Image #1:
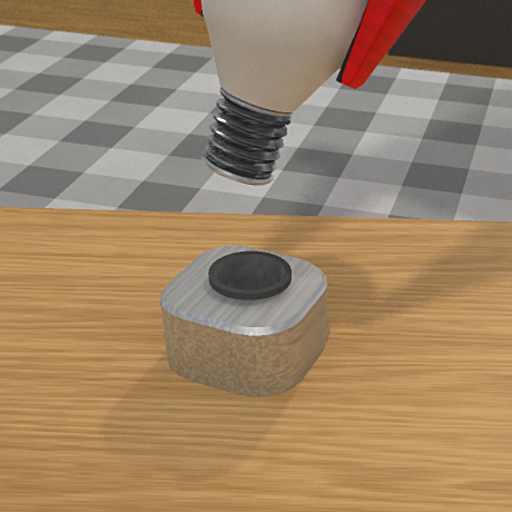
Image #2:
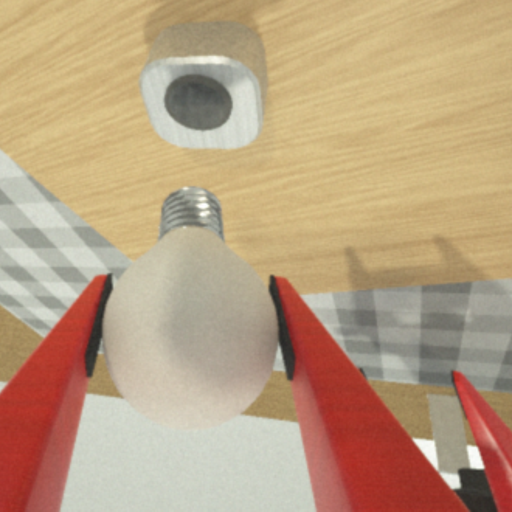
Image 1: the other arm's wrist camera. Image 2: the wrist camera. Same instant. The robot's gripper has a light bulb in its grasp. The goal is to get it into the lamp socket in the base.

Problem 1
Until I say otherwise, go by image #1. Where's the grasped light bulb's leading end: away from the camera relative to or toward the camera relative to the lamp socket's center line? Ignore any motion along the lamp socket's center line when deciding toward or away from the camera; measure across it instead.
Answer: toward
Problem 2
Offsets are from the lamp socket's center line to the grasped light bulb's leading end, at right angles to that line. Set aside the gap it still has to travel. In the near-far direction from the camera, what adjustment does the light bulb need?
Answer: Move it farther from the camera.
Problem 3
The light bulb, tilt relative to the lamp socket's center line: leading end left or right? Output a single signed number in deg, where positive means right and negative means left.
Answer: -18
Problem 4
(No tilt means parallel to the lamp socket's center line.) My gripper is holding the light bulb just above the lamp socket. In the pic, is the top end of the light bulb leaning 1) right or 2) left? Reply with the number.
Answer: 1
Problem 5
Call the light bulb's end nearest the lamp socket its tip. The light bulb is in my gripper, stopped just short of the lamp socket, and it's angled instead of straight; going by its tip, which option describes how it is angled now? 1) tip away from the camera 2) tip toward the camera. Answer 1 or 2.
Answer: 2
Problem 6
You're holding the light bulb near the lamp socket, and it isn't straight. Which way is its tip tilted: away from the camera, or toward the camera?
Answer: toward
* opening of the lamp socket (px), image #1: [250, 271]
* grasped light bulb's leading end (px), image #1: [236, 170]
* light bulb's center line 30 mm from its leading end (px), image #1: [275, 35]
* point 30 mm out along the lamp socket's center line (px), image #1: [245, 161]
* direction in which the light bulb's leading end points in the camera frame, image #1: [-0.33, 0.81, 0.49]
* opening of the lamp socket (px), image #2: [197, 106]
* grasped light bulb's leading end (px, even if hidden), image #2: [191, 209]
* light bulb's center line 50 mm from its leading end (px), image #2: [189, 386]
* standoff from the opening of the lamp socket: 32.1 mm
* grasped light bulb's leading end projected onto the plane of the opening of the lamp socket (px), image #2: [210, 128]
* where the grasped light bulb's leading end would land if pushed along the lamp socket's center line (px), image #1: [242, 292]
